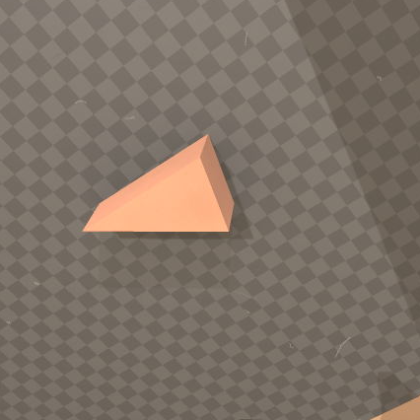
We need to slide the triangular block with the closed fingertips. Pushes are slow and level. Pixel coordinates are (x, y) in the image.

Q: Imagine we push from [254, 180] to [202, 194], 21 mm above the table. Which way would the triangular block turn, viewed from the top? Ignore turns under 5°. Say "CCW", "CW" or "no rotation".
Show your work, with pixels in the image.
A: In the image, it goes mostly left.
The center of mass is at [174, 193]. Projected to the push's height, it's at [171, 201].
The push's line passes through the center of mass.
Pushing left, through the center of mass, slides it with almost no turn.
Answer: no rotation
